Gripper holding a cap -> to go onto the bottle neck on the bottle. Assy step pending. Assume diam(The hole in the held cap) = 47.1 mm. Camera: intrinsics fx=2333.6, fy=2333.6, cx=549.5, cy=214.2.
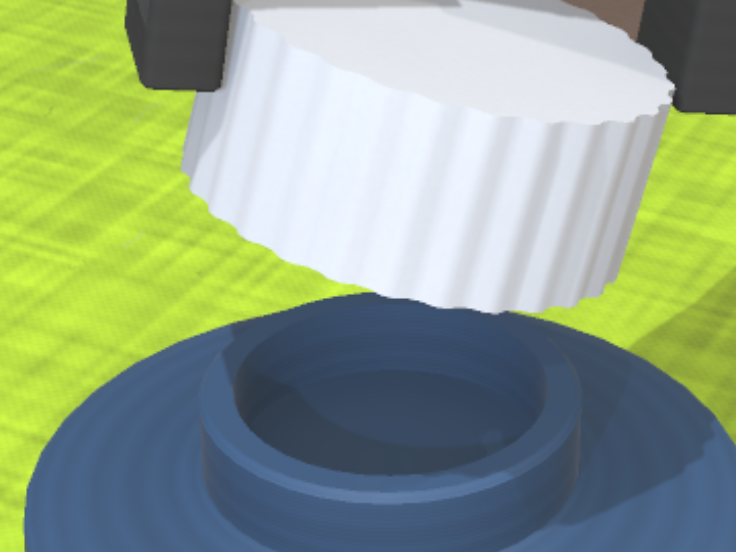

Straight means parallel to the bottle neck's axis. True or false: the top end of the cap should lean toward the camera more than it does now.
True
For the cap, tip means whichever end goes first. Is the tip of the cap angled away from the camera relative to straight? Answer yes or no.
no
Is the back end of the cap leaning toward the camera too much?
No
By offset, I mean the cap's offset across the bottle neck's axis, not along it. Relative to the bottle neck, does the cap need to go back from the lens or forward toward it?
Back from the lens, 1.1 mm.
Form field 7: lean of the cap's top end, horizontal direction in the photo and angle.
Right, 14°
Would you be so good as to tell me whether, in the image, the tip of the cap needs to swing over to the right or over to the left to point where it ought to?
It needs to swing 14° over to the right.
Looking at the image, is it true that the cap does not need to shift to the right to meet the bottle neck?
Yes
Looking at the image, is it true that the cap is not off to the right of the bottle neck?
No
